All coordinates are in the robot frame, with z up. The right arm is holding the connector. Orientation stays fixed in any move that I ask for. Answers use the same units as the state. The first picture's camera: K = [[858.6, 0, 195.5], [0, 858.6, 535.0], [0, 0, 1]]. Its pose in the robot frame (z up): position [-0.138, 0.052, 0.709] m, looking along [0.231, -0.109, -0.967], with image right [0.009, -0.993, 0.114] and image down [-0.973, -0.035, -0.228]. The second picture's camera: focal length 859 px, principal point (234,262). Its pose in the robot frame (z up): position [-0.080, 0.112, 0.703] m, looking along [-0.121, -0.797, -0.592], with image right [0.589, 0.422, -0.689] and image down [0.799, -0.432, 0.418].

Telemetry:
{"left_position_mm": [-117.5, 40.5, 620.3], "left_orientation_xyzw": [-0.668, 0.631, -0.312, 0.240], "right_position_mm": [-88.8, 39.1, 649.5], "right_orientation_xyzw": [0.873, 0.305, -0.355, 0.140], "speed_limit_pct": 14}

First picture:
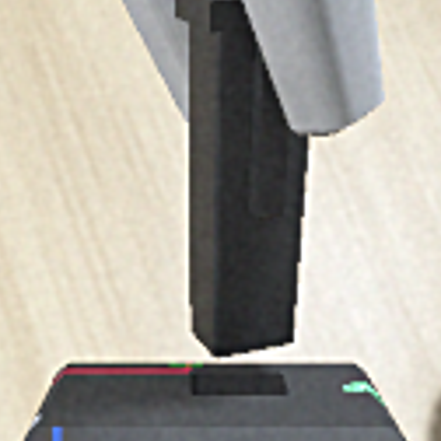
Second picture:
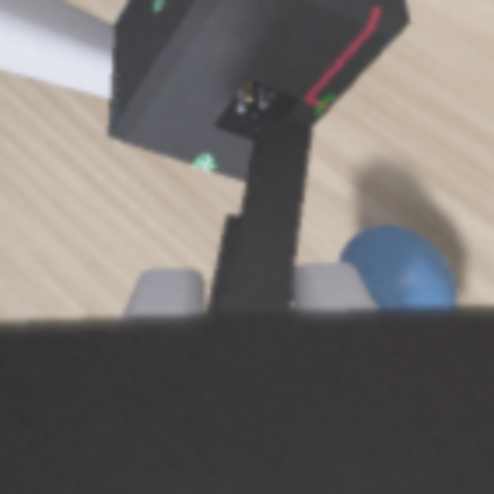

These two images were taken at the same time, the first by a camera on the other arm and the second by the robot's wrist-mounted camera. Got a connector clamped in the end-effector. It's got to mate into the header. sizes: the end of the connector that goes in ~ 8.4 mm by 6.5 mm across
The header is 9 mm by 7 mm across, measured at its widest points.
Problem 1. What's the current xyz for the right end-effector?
[-88.8, 39.1, 649.5]
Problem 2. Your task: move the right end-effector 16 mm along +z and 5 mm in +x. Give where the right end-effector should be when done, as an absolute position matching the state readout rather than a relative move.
[-83.8, 39.1, 665.5]
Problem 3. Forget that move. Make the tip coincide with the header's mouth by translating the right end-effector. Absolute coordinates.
[-93.7, 39.4, 649.9]
